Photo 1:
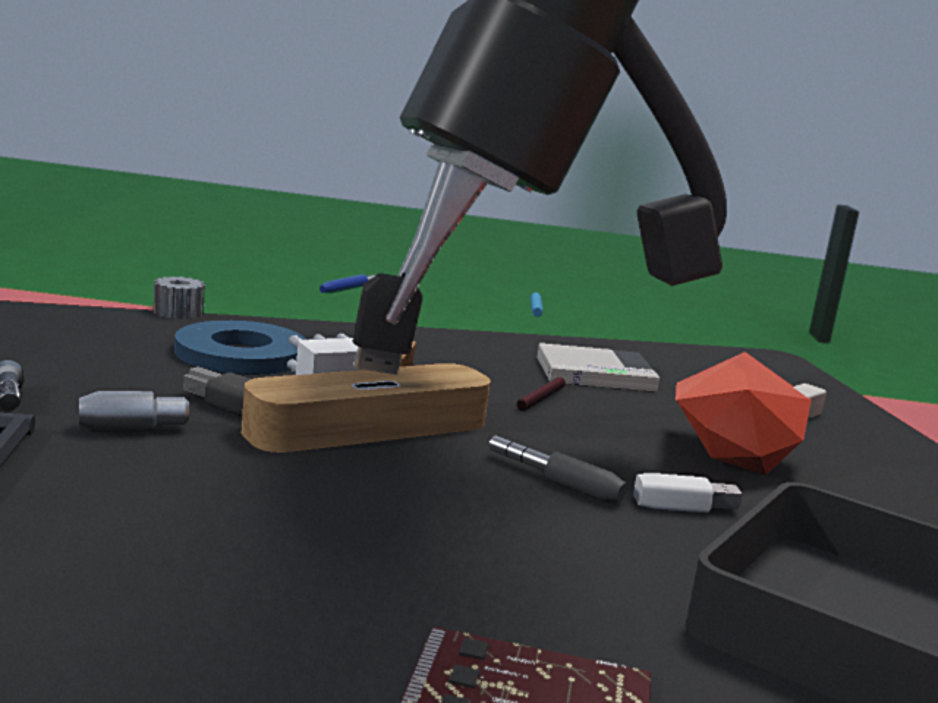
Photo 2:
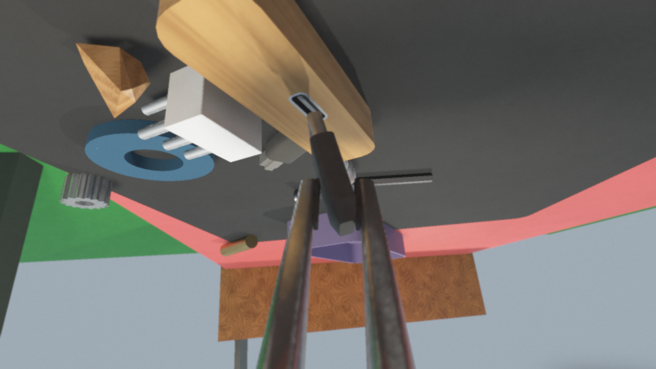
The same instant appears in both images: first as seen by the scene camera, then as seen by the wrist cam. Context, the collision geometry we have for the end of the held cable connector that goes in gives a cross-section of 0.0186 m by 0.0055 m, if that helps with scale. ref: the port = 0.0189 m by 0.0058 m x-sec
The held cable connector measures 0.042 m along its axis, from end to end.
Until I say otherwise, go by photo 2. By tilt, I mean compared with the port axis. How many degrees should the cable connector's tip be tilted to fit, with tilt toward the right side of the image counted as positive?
11.3°
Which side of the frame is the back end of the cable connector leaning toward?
Right
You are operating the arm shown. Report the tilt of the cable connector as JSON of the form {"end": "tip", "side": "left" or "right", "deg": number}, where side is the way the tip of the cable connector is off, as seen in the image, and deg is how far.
{"end": "tip", "side": "left", "deg": 11.3}
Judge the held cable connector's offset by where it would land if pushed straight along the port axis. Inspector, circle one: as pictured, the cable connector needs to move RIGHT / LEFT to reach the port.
Left
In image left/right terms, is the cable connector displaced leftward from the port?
No
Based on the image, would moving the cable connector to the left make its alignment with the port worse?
No
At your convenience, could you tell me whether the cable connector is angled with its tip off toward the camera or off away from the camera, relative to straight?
Away
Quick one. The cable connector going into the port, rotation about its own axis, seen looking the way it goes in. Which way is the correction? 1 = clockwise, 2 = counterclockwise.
2
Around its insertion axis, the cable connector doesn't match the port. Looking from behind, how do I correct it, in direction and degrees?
Counter-clockwise by 26.3°
